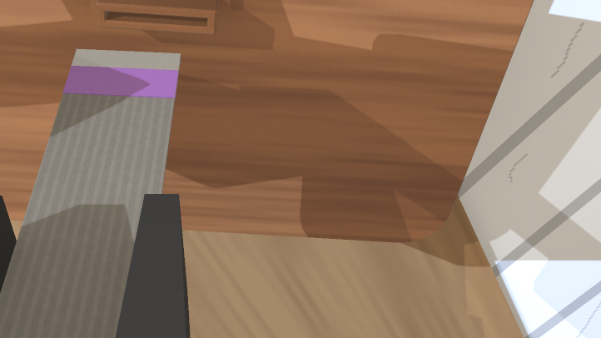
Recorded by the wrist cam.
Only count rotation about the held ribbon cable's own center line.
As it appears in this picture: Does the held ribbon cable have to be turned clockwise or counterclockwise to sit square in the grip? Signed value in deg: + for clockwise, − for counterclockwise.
-3
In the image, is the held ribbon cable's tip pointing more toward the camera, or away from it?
away
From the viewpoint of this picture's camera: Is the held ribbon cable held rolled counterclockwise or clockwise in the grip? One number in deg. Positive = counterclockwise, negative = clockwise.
-3
